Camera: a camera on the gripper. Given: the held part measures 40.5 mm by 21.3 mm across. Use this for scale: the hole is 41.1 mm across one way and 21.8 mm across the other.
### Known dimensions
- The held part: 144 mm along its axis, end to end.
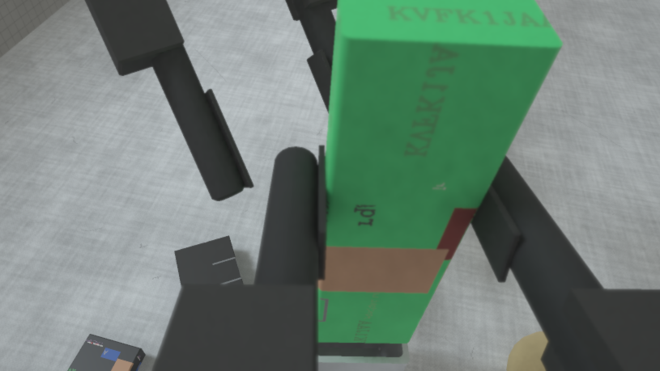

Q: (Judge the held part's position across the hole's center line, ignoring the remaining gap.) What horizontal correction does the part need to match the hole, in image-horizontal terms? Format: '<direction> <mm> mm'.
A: left 1.2 mm
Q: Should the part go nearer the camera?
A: Yes
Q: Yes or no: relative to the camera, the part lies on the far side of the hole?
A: Yes
